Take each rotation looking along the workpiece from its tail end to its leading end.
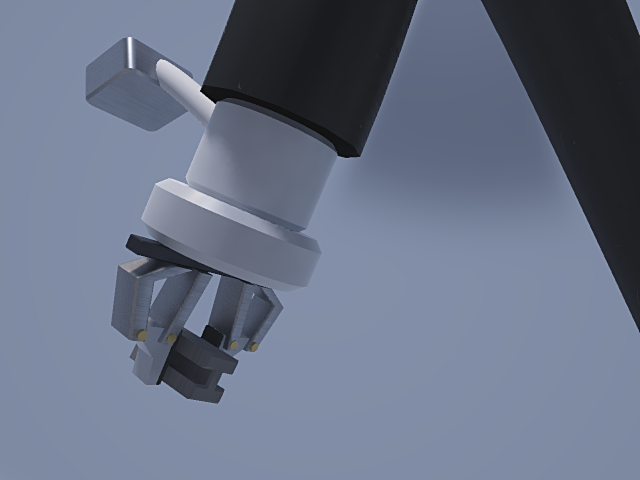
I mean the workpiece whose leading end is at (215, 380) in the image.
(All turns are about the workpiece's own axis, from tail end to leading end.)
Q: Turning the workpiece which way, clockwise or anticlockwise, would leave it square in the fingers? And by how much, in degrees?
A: 8° clockwise

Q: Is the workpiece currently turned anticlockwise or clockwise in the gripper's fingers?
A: anticlockwise
